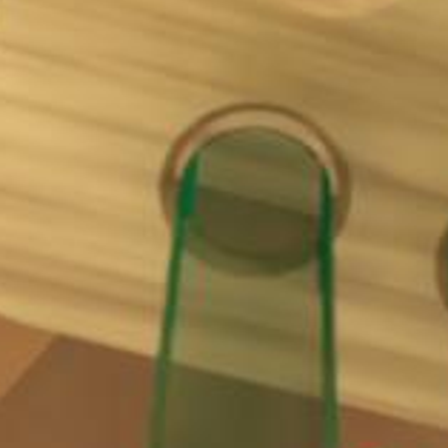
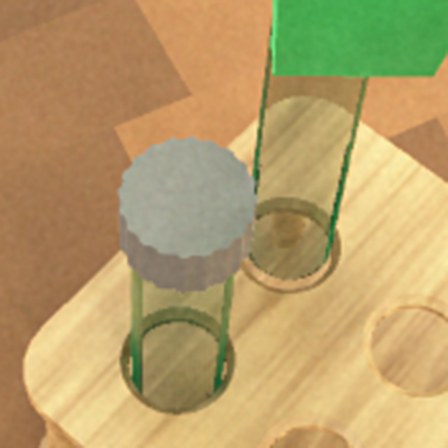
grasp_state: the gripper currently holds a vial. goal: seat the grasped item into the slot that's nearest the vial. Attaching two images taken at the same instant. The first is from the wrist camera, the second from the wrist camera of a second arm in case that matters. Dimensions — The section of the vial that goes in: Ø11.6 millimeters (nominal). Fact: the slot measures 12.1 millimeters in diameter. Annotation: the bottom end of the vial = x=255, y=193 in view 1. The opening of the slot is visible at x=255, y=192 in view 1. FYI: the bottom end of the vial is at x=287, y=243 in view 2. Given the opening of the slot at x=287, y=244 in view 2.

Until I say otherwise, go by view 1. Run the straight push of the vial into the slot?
Yes. It's lined up and straight, so push it straight in.
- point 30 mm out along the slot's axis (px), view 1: x=248, y=401
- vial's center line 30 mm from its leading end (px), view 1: x=245, y=403
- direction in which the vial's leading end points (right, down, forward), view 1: [0.00, -0.57, 0.82]
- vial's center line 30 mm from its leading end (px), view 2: x=308, y=119
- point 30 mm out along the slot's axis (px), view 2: x=308, y=121
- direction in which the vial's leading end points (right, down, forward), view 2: [-0.09, 0.61, 0.78]
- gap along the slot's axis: 0 mm
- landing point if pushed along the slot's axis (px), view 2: x=287, y=244
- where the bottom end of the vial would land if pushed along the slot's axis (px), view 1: x=255, y=192
